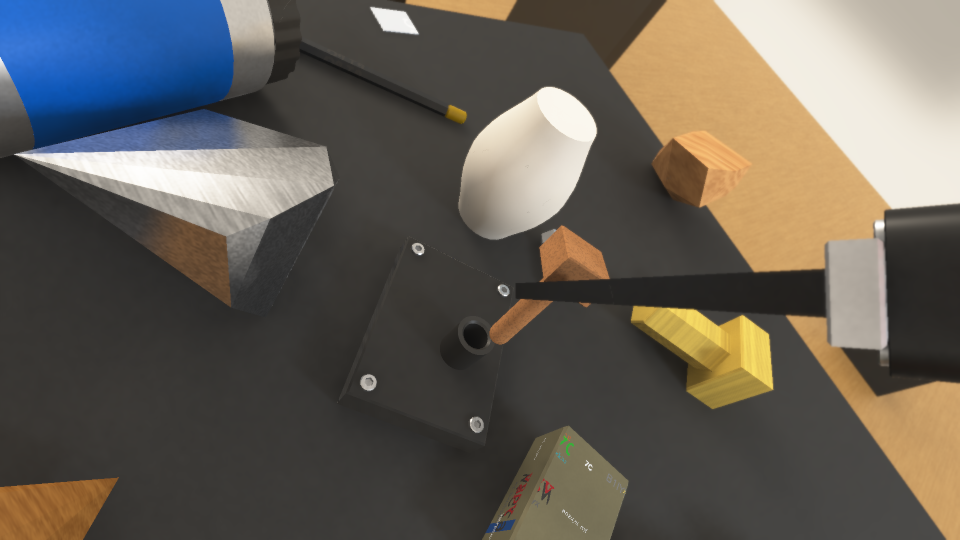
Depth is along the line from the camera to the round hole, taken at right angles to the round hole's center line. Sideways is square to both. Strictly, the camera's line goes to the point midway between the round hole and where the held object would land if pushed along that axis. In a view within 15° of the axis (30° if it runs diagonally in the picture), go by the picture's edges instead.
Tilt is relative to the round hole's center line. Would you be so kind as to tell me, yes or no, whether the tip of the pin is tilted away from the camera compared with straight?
No
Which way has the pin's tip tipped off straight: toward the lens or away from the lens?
Toward the lens, by 17°.
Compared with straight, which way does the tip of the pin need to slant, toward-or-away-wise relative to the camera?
Away from the camera
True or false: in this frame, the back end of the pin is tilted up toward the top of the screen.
True
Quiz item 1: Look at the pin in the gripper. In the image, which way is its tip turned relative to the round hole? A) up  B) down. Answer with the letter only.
B
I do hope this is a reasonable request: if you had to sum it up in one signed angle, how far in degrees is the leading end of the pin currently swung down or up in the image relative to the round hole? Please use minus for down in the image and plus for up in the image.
-3°
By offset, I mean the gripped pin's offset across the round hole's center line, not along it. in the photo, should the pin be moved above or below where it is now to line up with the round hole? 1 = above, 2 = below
1
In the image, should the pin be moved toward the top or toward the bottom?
Top
